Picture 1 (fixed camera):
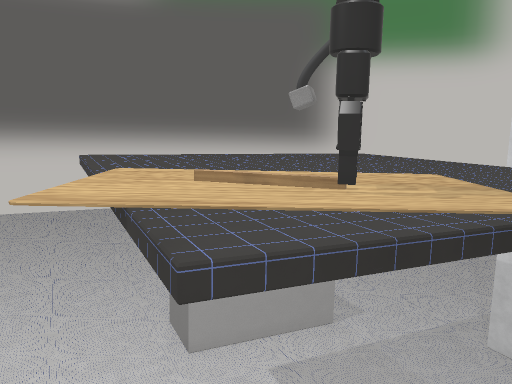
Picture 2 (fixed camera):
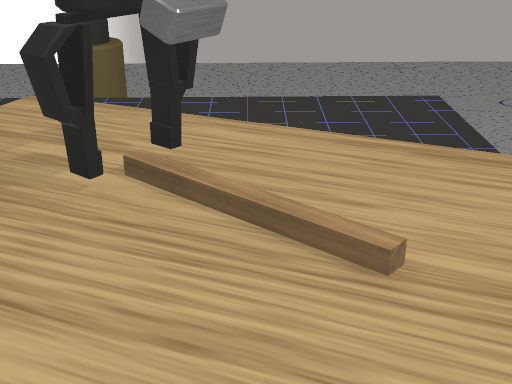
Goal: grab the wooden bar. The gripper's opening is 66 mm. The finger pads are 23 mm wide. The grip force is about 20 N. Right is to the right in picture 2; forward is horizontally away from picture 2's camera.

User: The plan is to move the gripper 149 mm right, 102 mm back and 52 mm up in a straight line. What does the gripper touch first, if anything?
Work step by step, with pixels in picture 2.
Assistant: Path of the gripper's tip: (128, 158) to (346, 134)
Height above the table: 11 mm to 64 mm
Nothing is in the way.
Answer: Nothing
